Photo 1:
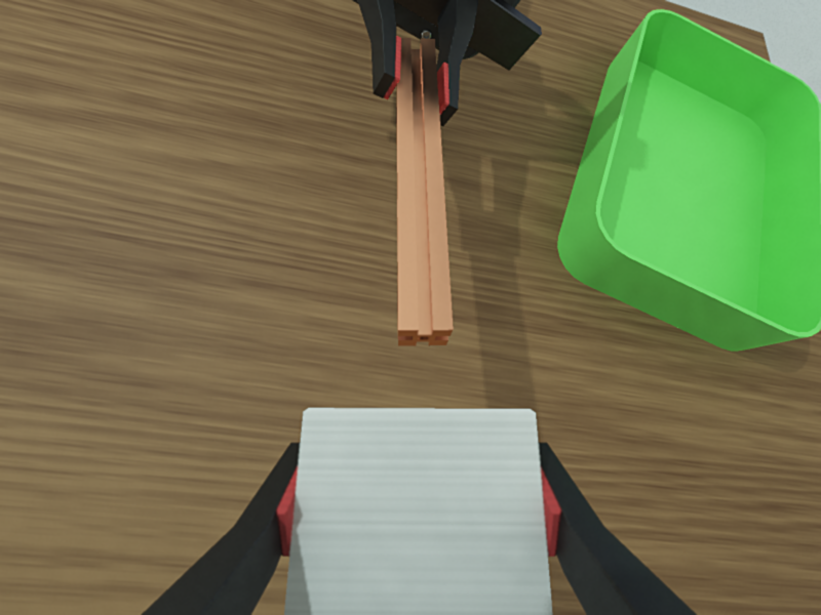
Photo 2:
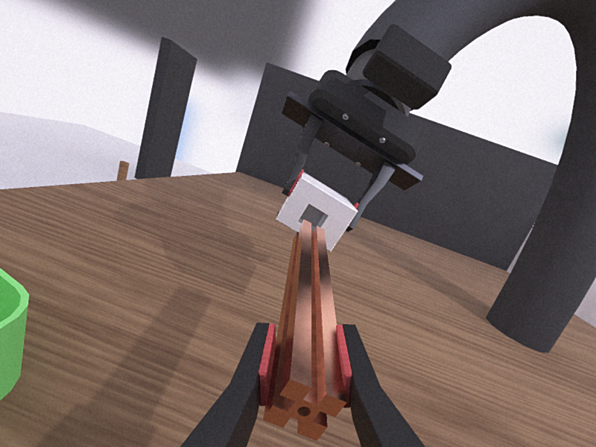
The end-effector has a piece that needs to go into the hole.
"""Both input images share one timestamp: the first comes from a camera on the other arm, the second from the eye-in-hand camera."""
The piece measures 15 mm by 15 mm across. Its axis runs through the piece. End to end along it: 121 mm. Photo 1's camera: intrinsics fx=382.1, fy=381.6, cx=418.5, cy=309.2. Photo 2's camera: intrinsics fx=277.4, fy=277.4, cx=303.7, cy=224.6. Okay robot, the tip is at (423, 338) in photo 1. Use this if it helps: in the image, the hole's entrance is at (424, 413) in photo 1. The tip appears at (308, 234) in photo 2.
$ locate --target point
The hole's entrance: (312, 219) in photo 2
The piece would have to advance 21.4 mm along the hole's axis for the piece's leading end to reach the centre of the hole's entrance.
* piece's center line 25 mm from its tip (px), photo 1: (421, 262)
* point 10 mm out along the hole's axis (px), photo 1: (424, 374)
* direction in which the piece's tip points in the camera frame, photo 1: [0.03, 0.93, -0.38]
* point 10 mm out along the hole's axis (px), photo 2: (312, 222)
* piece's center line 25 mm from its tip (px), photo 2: (308, 249)
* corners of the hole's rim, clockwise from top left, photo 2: (308, 203), (328, 215), (316, 234), (296, 222)
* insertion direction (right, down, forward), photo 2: [0.01, -0.25, 0.97]
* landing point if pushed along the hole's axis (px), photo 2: (308, 225)
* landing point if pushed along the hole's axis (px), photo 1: (423, 414)
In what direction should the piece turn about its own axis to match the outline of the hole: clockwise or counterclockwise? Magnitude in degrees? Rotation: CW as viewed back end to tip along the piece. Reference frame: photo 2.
4 degrees clockwise
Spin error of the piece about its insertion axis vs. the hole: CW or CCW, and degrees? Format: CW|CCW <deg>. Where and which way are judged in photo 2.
CCW 4
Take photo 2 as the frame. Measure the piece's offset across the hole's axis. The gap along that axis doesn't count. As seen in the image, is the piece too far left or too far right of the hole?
Too far left
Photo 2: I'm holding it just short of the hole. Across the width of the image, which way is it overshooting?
To the left.
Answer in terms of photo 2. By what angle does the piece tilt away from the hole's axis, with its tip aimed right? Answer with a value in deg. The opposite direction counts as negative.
1
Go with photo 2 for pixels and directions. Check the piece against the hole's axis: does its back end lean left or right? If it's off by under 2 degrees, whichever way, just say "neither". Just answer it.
neither
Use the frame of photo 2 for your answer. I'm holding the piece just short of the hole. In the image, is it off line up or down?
down
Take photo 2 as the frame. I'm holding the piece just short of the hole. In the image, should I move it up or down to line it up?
up
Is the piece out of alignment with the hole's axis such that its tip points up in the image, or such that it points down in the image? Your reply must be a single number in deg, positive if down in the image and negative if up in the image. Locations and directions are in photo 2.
-5
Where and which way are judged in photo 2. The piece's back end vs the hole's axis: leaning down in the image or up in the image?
down
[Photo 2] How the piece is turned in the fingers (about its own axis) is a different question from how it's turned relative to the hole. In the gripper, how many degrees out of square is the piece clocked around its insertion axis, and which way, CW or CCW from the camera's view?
27° CW
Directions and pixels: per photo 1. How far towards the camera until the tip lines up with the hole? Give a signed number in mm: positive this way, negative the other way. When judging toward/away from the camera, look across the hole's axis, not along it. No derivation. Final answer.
5.8
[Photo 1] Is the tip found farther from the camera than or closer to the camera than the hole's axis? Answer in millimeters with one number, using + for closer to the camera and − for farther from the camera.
-5.8
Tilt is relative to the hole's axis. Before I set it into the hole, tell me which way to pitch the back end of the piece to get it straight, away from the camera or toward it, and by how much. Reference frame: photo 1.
Toward the camera by 4°
